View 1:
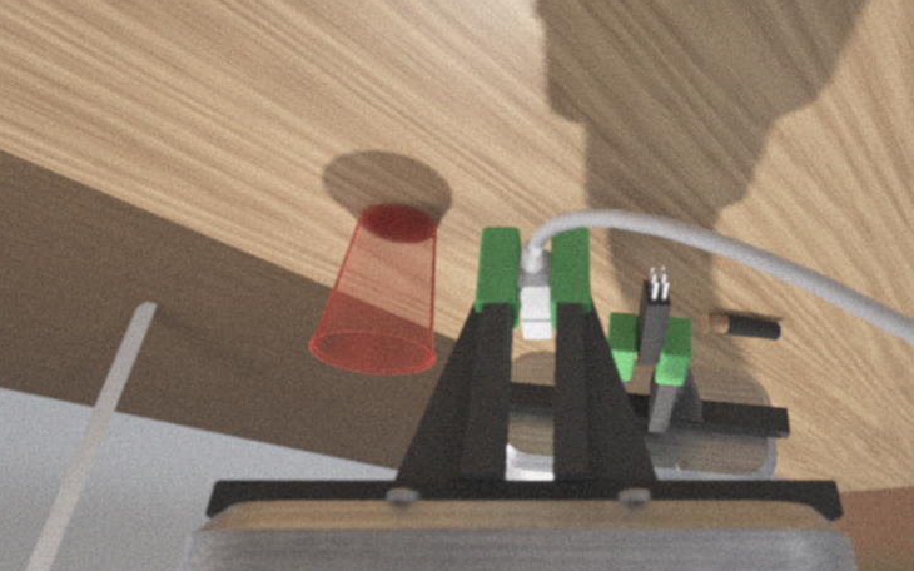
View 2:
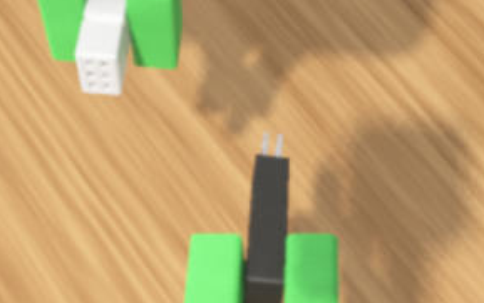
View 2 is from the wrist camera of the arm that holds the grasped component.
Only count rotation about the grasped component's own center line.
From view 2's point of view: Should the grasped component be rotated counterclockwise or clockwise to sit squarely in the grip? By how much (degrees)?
8.7 deg counterclockwise
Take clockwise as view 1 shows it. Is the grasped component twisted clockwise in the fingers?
no
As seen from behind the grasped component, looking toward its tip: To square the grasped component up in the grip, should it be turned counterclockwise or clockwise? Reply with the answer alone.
counterclockwise
